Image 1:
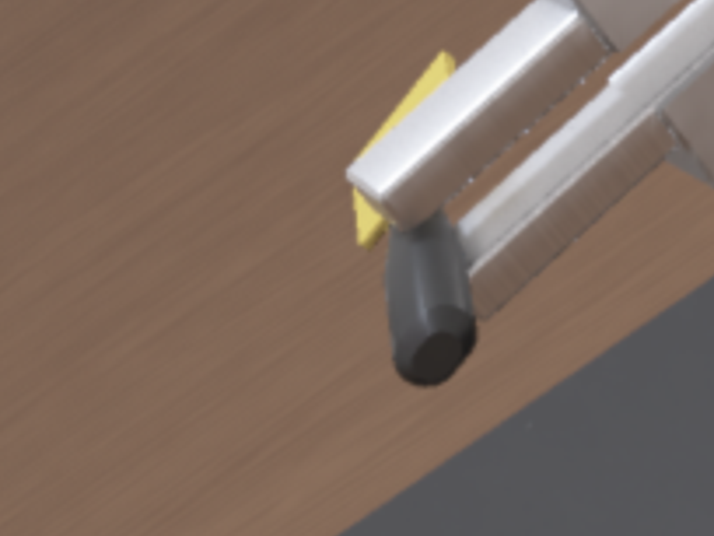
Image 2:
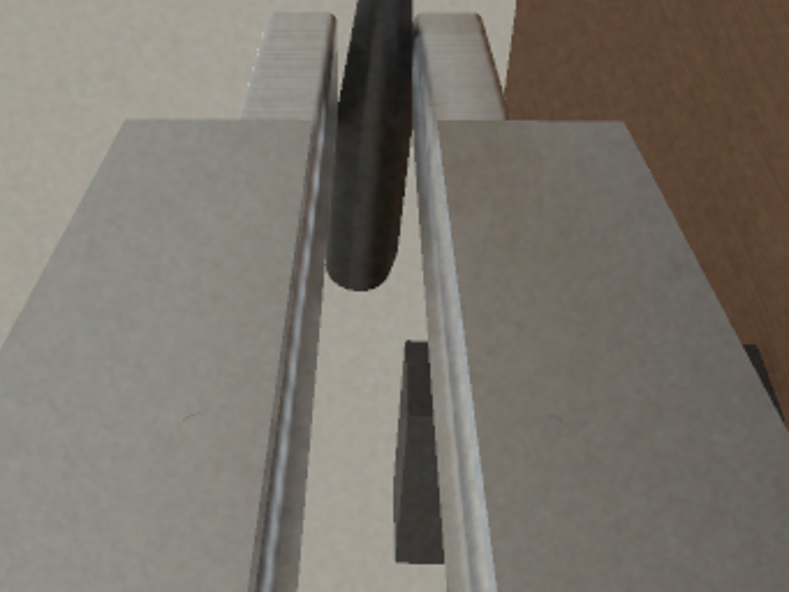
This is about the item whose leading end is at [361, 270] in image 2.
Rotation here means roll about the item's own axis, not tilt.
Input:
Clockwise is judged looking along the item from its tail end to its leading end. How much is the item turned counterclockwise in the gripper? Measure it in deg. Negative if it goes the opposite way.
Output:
-17
